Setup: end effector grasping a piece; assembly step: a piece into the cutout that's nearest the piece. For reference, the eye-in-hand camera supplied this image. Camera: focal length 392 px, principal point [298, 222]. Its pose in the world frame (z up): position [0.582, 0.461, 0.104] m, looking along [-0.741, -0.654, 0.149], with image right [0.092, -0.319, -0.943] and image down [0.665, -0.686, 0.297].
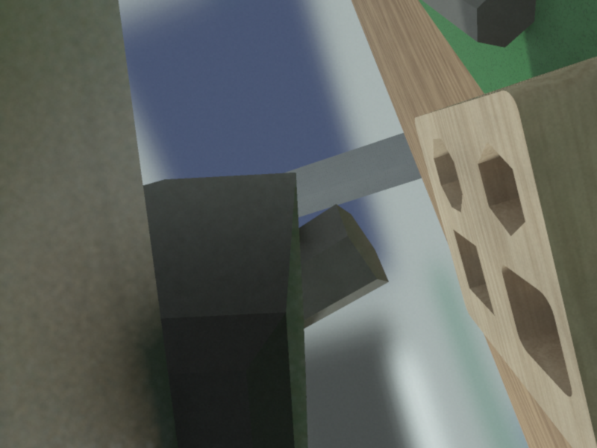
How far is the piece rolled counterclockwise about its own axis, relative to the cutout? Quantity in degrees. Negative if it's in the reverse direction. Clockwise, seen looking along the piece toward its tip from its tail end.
-1.1
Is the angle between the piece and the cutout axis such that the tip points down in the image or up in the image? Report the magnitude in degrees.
14.1° up
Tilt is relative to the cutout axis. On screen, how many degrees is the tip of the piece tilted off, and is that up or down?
14.1°, up
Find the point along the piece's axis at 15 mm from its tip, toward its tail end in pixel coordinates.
[323, 267]
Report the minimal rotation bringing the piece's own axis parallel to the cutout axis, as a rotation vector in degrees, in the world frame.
[-16, -4, 0]
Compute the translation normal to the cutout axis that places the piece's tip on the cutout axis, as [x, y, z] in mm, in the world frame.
[-4.9, 0.1, 0.0]
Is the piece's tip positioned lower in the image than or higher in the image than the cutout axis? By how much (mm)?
3.7 mm lower
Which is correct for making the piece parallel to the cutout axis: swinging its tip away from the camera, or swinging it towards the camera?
away
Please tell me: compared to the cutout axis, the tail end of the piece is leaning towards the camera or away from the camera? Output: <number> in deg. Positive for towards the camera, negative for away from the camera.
-9.4
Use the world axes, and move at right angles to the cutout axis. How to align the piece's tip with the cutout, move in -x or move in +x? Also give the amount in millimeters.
4.9 mm -x
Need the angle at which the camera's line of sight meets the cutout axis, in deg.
71.4
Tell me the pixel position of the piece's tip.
[362, 243]
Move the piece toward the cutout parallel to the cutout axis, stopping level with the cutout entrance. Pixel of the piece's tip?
[507, 200]
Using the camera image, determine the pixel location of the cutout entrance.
[499, 190]
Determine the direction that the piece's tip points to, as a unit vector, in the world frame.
[-0.07, 0.28, -0.96]
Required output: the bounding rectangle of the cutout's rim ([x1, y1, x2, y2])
[478, 144, 523, 234]
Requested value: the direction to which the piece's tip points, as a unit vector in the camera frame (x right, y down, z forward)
[0.81, -0.52, -0.28]
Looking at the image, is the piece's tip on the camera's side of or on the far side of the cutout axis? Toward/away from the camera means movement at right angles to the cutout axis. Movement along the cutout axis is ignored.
camera's side
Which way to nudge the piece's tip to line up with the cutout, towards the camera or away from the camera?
away
